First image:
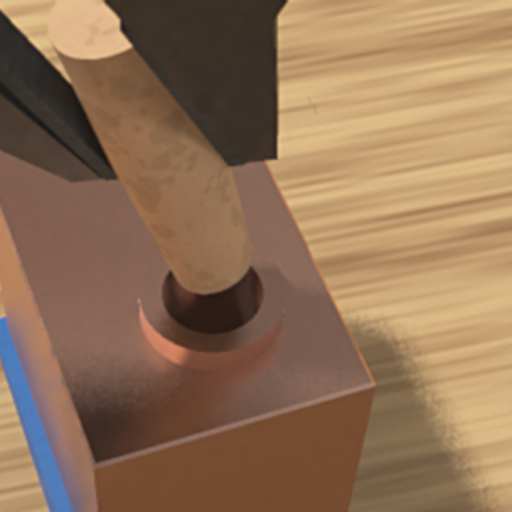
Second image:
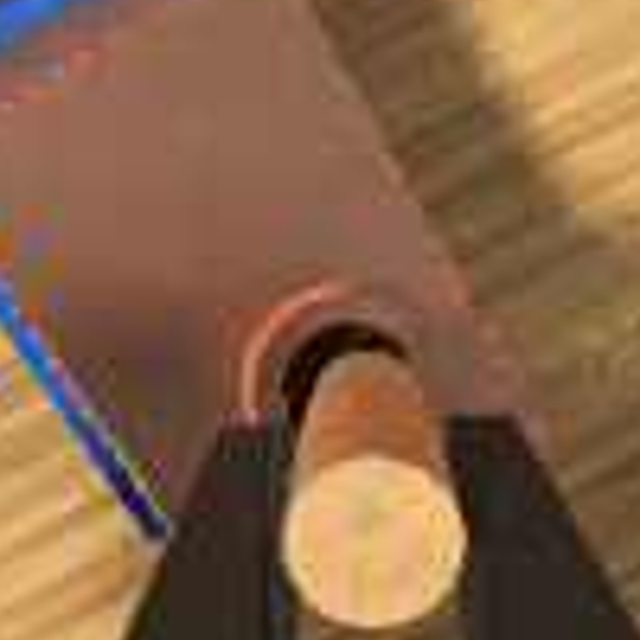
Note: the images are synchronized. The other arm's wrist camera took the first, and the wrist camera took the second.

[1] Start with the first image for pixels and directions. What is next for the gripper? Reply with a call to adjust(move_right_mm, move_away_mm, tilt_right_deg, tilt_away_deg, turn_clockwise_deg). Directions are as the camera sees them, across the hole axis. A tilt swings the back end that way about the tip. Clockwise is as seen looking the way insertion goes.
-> adjust(0.0, 0.0, 17, -1, 0)
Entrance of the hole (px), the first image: (212, 292)
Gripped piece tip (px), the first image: (213, 260)
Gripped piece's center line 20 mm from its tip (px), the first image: (159, 128)
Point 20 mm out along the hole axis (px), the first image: (216, 166)
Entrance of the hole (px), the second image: (348, 387)
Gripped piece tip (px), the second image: (367, 402)
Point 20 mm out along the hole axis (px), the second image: (423, 446)
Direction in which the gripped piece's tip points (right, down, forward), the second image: [-0.12, -0.33, 0.94]
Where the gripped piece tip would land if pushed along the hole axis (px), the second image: (347, 387)
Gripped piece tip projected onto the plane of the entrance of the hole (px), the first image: (212, 292)
